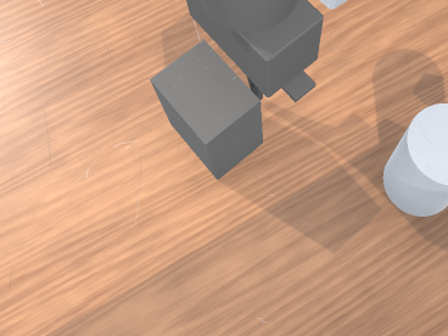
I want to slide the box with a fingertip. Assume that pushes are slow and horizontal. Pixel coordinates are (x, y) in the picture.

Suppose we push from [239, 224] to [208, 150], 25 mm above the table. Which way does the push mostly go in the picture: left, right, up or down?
up

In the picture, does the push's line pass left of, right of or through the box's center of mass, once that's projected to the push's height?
Left of it

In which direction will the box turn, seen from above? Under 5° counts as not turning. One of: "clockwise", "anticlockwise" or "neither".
clockwise
